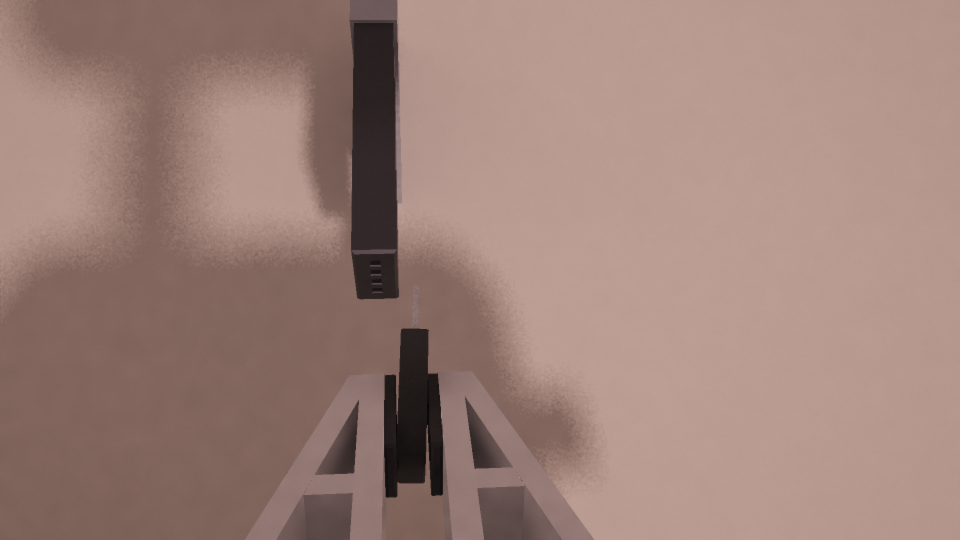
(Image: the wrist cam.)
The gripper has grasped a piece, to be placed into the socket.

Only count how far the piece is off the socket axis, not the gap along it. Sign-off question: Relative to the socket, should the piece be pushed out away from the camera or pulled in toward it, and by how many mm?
In toward the camera, 3.0 mm
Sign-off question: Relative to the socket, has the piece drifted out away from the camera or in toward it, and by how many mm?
Out away from the camera, 3.0 mm
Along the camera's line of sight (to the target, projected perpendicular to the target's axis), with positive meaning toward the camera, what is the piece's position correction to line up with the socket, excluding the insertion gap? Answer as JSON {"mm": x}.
{"mm": 3.0}
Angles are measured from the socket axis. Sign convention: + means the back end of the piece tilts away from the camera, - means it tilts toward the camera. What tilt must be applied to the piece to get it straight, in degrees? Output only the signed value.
+2
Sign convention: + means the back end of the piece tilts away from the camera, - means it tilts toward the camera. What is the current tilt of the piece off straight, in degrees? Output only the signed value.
-2
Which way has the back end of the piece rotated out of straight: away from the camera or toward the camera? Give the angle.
Toward the camera, 2°
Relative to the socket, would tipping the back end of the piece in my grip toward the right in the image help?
Yes
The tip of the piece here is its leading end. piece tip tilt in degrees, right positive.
3
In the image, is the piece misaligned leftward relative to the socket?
No
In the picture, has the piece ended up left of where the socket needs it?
No
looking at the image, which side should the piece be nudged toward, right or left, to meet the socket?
left
